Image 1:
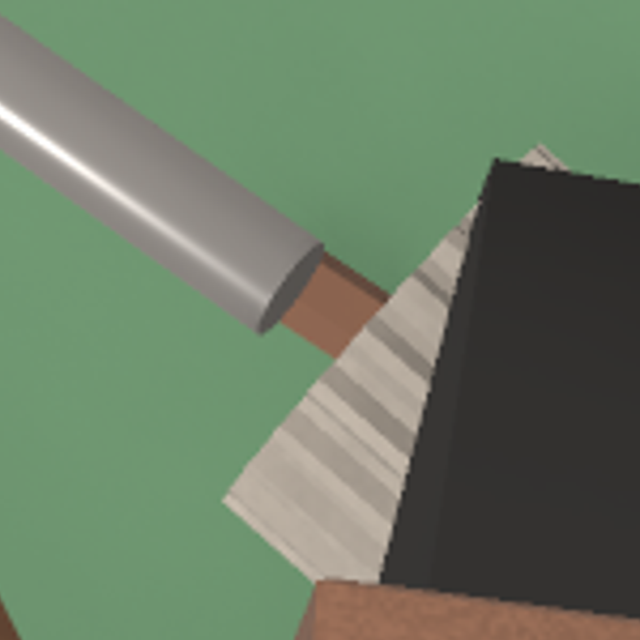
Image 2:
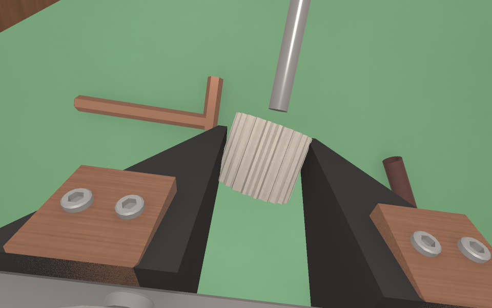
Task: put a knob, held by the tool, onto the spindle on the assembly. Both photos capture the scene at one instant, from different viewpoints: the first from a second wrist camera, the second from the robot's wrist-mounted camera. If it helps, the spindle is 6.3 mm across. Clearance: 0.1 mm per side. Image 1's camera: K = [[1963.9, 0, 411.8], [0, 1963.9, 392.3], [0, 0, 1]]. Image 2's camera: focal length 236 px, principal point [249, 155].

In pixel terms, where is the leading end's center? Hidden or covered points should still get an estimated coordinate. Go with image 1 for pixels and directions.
[382, 323]

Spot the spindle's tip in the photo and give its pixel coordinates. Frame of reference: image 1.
[291, 289]

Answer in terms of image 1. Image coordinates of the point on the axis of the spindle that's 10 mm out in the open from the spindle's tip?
[436, 392]

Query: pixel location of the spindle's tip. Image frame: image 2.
[277, 110]

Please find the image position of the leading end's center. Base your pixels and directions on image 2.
[274, 125]

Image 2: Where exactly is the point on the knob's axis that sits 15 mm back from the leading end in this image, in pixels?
[258, 167]

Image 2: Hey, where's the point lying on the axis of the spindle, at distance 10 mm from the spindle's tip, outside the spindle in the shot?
[271, 140]

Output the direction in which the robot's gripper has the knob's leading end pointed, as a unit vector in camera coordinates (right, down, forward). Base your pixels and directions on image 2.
[0.34, -0.94, -0.09]

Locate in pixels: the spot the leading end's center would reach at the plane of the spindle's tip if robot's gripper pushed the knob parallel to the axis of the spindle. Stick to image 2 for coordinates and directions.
[277, 110]

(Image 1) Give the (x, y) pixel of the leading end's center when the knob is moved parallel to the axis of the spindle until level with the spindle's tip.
[308, 271]

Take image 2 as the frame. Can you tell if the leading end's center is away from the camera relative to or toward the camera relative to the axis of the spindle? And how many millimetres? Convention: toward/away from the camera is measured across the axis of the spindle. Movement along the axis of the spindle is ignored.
2 mm away

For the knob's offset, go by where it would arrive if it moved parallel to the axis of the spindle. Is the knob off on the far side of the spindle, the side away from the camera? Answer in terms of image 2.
Yes

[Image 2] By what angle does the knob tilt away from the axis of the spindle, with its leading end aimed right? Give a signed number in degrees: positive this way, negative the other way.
8

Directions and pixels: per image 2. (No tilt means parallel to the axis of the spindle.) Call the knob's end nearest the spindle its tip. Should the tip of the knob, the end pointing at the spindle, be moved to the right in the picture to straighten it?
No

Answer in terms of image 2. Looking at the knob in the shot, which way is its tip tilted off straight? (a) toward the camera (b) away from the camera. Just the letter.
b
